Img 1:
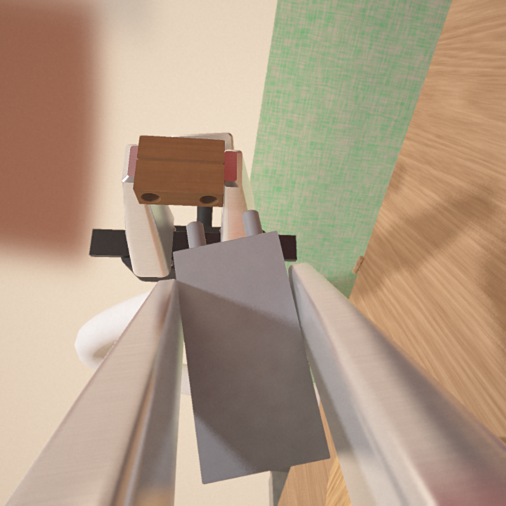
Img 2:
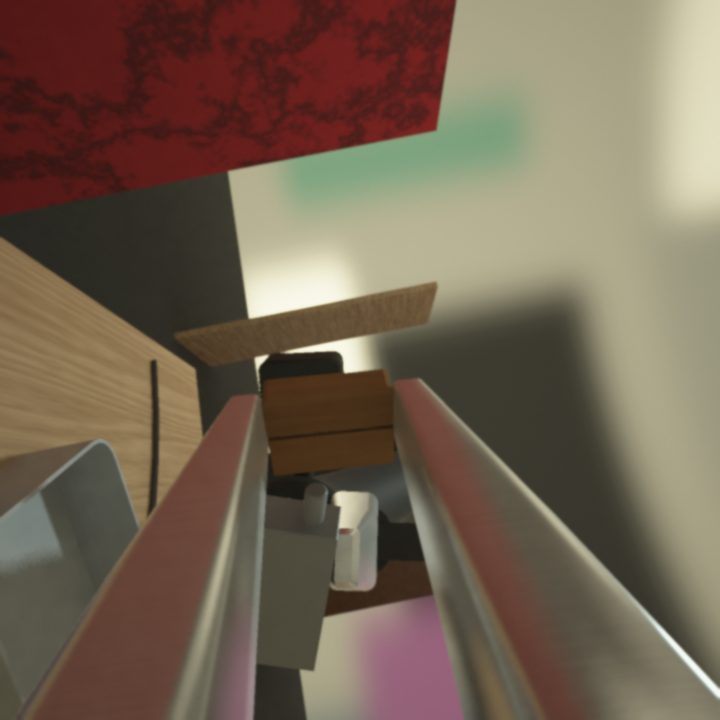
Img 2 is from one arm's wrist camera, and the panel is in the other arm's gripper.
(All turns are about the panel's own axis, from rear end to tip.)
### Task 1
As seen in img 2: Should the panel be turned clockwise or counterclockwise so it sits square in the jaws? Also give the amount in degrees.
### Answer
5° counterclockwise
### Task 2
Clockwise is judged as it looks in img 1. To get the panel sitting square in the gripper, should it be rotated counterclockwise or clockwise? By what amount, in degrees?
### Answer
5° clockwise
